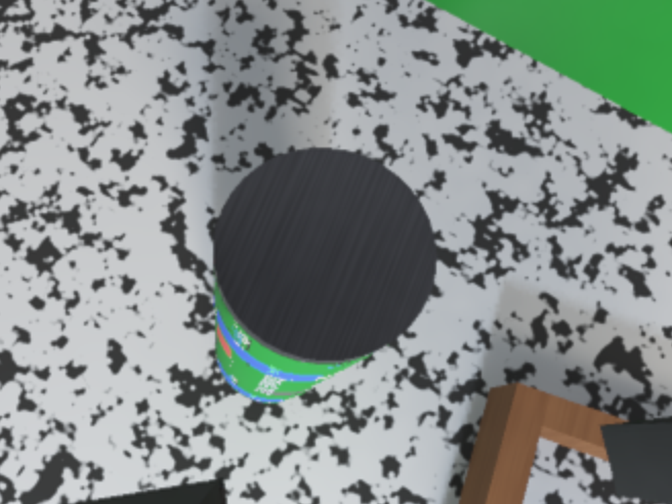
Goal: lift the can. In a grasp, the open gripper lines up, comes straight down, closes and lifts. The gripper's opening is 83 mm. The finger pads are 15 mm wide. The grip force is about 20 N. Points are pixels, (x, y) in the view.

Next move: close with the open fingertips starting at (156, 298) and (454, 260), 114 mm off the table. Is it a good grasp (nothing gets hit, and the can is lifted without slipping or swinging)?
Yes.
